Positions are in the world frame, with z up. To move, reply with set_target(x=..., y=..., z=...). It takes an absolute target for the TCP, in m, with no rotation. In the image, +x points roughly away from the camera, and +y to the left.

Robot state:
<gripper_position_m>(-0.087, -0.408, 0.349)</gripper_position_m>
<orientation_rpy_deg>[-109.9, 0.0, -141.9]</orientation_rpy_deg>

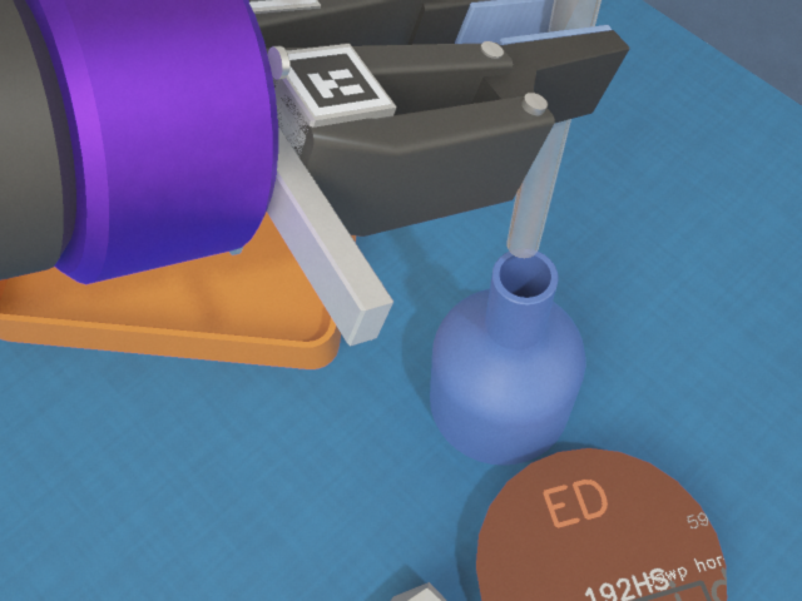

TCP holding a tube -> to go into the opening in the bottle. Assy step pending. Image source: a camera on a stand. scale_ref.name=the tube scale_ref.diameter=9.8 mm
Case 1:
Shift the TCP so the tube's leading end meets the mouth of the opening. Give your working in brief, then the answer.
Now at (-0.087, -0.408, 0.349)
Move by (-0.004, -0.002, -0.011)
x: -0.087 - 0.004 = -0.091
y: -0.408 - 0.002 = -0.410
z: 0.349 - 0.011 = 0.338
Answer: set_target(x=-0.091, y=-0.410, z=0.338)

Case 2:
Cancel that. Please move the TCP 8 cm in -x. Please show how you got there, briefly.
Now at (-0.087, -0.408, 0.349)
Move by (-0.080, 0.000, 0.000)
x: -0.087 - 0.080 = -0.167
y: -0.408 + 0.000 = -0.408
z: 0.349 + 0.000 = 0.349
Answer: set_target(x=-0.167, y=-0.408, z=0.349)
